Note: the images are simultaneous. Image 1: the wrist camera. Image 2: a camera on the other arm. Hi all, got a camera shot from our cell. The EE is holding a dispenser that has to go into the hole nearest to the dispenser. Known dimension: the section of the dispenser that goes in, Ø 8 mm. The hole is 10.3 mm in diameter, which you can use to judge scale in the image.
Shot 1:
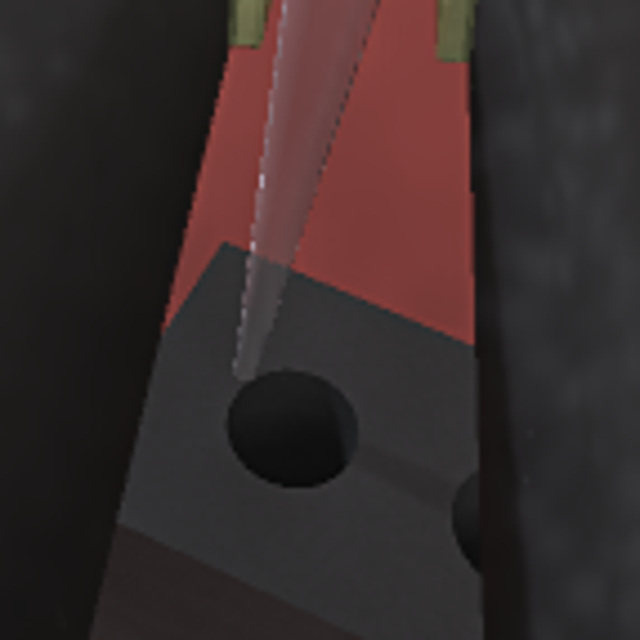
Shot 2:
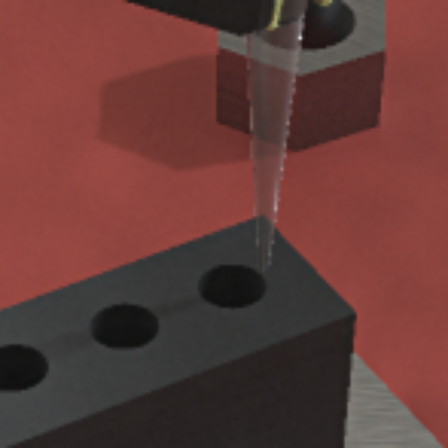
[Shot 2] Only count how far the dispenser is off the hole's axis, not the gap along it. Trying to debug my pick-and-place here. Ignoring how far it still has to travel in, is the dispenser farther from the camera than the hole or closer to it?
Farther
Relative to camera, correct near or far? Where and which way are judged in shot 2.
Near
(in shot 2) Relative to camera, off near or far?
Far
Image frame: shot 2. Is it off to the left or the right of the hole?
right
